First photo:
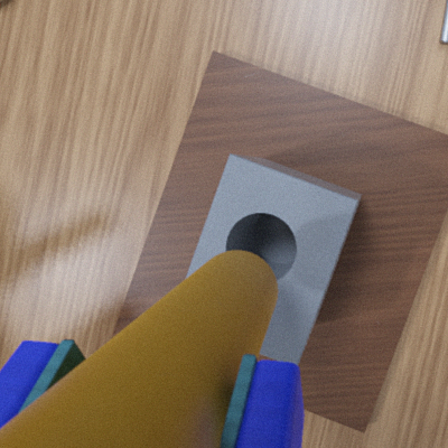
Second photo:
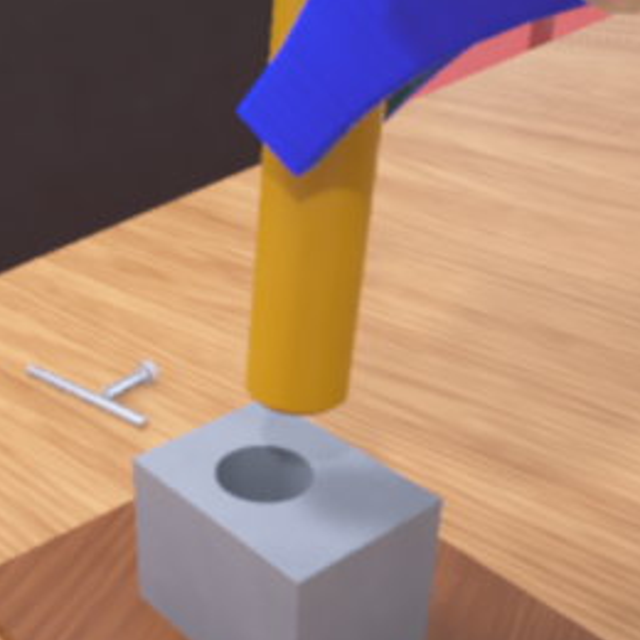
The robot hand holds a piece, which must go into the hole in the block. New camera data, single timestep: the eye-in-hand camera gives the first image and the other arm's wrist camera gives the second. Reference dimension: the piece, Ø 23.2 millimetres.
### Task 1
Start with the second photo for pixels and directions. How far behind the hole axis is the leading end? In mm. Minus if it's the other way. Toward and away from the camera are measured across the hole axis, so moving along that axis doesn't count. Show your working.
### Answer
The second photo: leading end at (295, 396), hole at (264, 473)
The first photo: leading end at (237, 289), hole at (261, 248)
Let g be the gap along the axis, d the offset away from the second photo's camera, and s the offset to the right in the second photo
s ≈ 6.7 mm
In the second photo it looks 17.7 mm out along the axis: 0.81 g + 0.59 d - 0.01 s = 17.7
In the first photo it looks 11.7 mm out along the axis: 0.28 g - 0.95 d + 0.12 s = 11.7
Solving: g = 24.9 mm, d = -4.1 mm
Final answer: -4.1
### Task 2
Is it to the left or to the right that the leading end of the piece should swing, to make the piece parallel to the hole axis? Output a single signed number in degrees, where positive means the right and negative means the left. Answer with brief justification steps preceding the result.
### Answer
Leading end at (295, 396)
50 mm back along its center line: (317, 181)
If it were straight, that would be at (303, 188)
The difference has a component of 14.3 px to the right
At about 4.97 px/mm, that's 14.3 / 4.97 = 2.9 mm
Its rear end leans asin(2.9 / 50) = 3° that way, so its leading end points to the left
Final answer: 3
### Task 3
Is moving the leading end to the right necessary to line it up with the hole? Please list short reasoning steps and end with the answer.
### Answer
Leading end at (295, 396), hole at (264, 473)
Gap along the axis ≈ 25.1 mm
Pushed straight in, it lands at (291, 484)
Its miss has a component of 28.1 px to the right
Scale that way ≈ 4.19 px/mm
Offset = 28.1 / 4.19 = 6.7 mm
Final answer: No
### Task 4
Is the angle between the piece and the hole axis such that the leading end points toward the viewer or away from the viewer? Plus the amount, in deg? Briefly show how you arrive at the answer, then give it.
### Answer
Leading end at (295, 396)
50 mm back along its center line: (317, 181)
If it were straight, that would be at (303, 188)
The difference has a component of 8.5 px away from the viewer
At about 1.78 px/mm, that's 8.5 / 1.78 = 4.8 mm
Its rear end leans asin(4.8 / 50) = 6° that way, so its leading end points toward the viewer
Final answer: Toward, 6°
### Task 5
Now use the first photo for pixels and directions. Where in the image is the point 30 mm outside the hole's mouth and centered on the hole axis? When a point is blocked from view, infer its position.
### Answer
(235, 265)
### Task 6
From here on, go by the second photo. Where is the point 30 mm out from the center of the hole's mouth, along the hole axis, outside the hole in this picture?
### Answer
(266, 367)
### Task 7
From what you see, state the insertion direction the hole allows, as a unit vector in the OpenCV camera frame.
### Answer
[0.07, 0.85, 0.52]
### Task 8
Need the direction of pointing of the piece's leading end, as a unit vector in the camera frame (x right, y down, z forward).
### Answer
[0.00, 0.89, 0.45]
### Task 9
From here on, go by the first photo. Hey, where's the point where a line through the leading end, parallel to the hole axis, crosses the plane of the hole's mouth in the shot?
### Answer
(258, 271)
